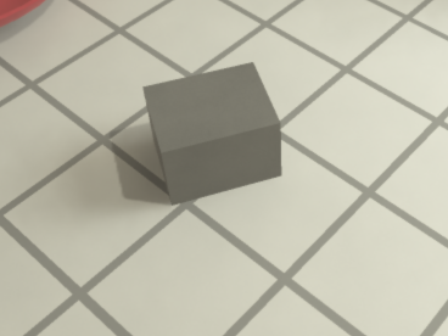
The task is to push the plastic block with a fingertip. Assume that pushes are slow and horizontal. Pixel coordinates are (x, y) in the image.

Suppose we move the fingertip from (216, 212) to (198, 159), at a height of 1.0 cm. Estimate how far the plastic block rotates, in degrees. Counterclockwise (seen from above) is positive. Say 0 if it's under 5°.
-27
